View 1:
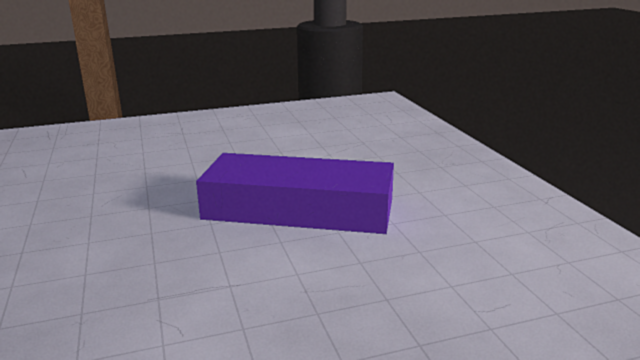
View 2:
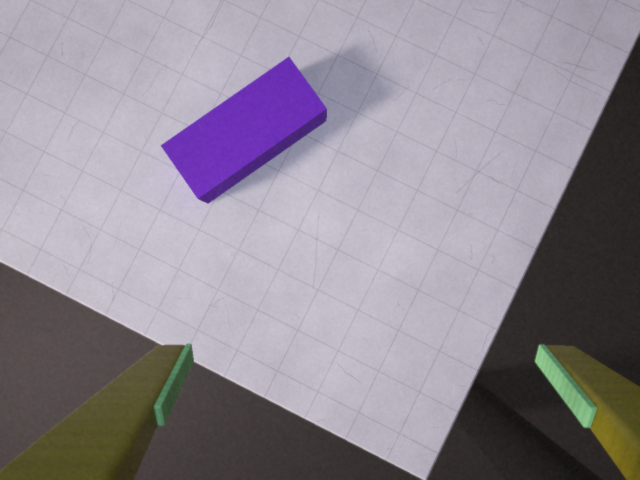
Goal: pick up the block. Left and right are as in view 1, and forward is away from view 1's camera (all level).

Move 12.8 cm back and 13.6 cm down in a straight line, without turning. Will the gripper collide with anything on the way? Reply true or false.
false
